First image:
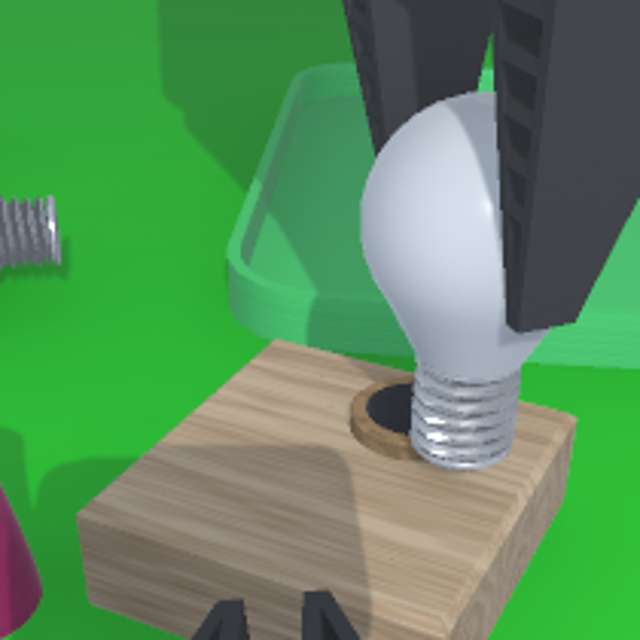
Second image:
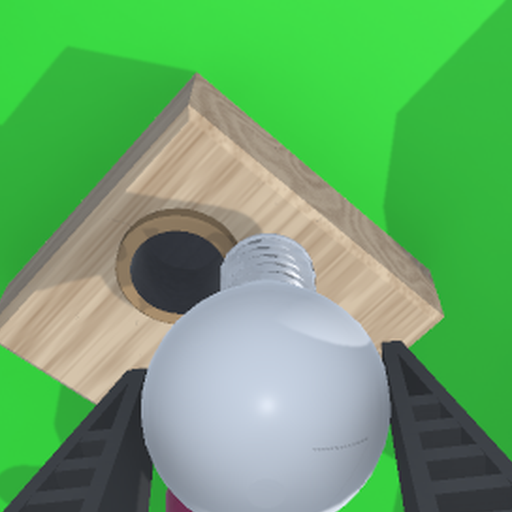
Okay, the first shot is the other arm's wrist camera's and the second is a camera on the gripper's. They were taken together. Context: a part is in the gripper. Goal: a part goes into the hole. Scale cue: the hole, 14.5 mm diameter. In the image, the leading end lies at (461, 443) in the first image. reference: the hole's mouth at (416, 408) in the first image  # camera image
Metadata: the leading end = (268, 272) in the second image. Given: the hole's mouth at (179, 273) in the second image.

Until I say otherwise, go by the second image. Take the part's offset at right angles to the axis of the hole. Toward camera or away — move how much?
3.1 mm away from the camera.

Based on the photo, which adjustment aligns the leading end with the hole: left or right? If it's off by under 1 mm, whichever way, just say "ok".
Left

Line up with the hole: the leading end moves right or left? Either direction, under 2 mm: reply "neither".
Left
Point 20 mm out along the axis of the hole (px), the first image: (424, 280)
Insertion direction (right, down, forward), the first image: [-0.03, 0.81, 0.58]
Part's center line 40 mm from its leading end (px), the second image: (266, 457)
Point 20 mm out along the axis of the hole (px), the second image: (164, 350)
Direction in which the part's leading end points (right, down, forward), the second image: [-0.06, -0.50, 0.86]
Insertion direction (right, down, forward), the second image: [-0.06, -0.50, 0.86]
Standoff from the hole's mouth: 2.4 mm
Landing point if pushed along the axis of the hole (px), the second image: (268, 264)
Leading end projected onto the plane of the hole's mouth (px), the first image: (459, 458)

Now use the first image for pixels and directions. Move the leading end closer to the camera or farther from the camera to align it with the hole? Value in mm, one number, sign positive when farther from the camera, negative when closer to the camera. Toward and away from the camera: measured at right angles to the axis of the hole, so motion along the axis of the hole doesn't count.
11.8

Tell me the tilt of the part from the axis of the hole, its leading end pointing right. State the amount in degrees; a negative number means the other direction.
0
